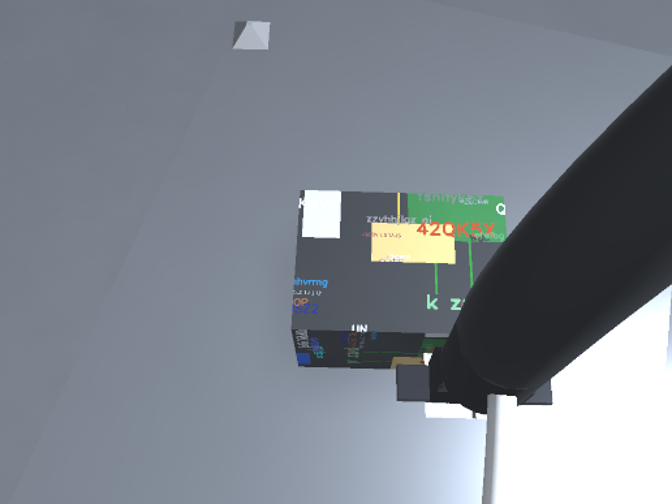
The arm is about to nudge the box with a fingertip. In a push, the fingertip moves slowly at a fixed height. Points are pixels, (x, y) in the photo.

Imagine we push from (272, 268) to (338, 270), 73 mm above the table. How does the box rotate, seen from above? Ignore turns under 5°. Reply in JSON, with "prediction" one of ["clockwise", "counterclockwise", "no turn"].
{"prediction": "no turn"}
